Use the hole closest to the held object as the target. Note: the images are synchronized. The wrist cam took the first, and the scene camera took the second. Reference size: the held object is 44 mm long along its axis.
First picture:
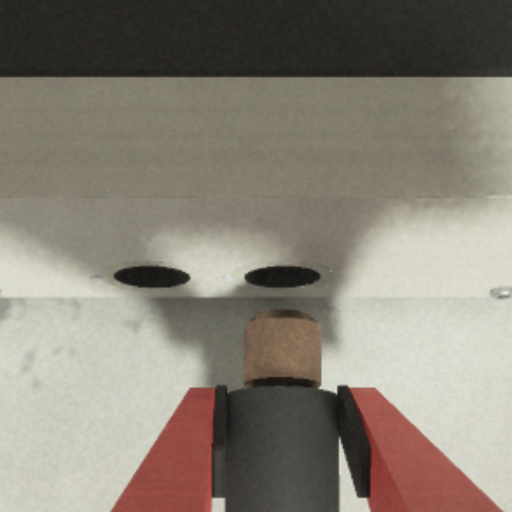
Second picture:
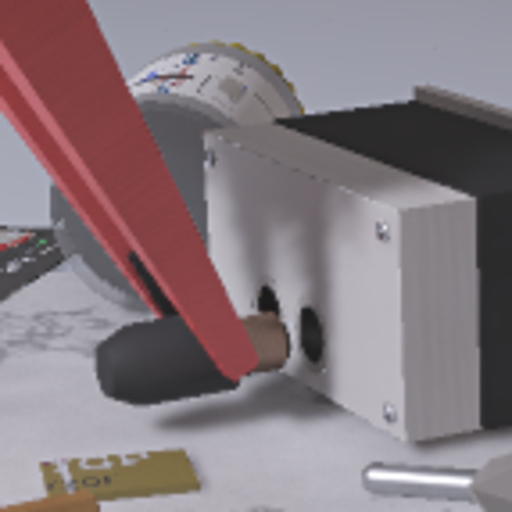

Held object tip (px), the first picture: (282, 315)
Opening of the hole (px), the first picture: (282, 277)
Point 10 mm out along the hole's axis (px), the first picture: (283, 332)
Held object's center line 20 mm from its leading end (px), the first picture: (282, 431)
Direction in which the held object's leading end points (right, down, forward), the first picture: [0.02, -0.96, 0.29]
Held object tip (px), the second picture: (282, 339)
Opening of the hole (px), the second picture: (310, 334)
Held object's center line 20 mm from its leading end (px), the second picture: (202, 353)
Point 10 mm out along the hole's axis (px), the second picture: (271, 341)
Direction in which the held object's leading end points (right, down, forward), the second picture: [0.92, -0.18, 0.34]
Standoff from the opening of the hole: 0.007 m
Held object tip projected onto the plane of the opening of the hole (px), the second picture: (310, 334)
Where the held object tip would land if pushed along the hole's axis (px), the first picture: (282, 277)
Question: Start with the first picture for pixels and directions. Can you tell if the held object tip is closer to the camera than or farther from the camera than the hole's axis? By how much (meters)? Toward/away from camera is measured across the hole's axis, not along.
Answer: 0.000 m
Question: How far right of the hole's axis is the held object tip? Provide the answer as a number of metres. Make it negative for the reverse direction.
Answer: 0.000
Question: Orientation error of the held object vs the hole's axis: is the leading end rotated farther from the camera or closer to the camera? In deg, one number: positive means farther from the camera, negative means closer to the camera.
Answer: -1
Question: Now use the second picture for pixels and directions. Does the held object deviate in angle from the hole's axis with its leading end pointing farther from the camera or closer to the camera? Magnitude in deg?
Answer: 1° closer
